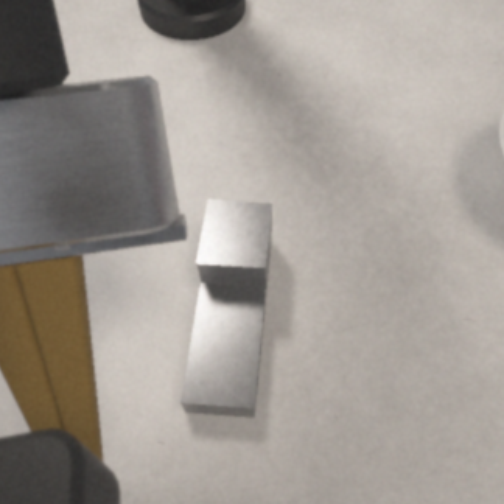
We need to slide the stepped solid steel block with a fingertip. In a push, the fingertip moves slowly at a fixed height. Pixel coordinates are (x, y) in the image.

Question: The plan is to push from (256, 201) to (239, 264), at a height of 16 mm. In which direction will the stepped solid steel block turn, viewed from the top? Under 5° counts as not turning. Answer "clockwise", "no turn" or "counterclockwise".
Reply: no turn

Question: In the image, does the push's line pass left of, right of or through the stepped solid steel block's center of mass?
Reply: Through it

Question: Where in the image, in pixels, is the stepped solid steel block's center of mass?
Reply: (233, 289)
